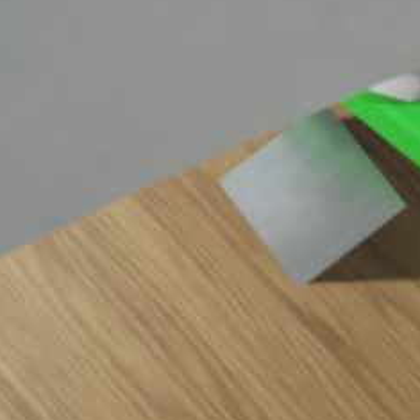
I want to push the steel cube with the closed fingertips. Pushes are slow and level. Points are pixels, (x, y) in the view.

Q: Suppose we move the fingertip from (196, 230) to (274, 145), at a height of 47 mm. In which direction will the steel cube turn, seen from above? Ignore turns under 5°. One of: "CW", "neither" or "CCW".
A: CW
